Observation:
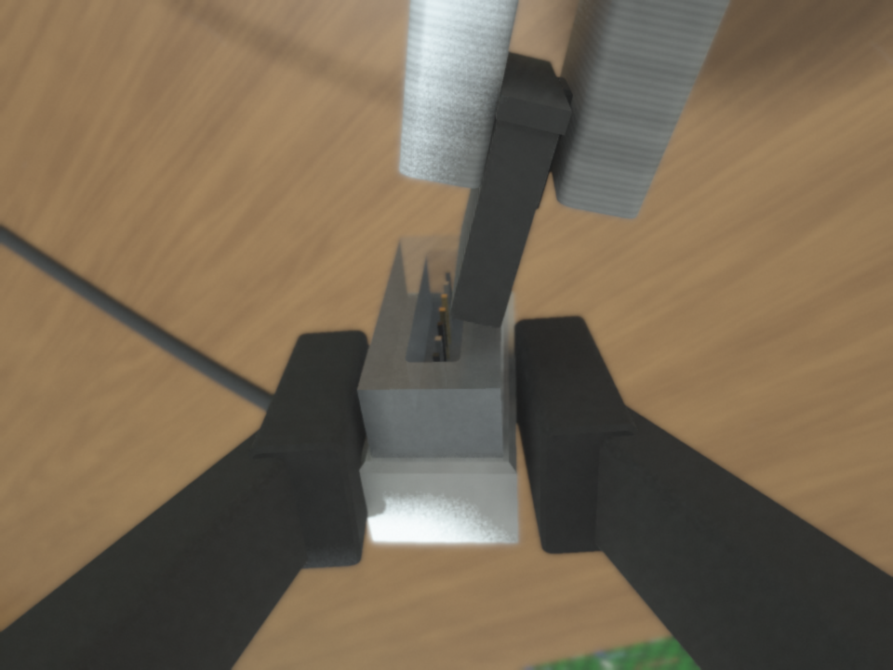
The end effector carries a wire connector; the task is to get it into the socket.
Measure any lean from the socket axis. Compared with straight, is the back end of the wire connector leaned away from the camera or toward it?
Away from the camera

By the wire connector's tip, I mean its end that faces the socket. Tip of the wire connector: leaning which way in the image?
Left

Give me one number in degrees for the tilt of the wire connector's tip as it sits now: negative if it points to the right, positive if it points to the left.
+16.5°

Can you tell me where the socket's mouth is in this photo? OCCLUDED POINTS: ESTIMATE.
[441, 298]

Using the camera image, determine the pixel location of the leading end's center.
[478, 272]

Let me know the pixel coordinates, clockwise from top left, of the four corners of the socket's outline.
[426, 250], [470, 248], [459, 361], [404, 362]

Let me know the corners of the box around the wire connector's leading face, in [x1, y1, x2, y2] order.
[448, 228, 500, 330]

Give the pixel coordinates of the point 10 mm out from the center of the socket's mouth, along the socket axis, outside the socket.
[433, 224]

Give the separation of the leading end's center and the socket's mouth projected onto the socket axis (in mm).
3.3 mm

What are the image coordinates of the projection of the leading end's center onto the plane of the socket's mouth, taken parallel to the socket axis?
[479, 296]

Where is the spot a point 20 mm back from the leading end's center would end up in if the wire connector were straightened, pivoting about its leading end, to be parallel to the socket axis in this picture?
[468, 100]
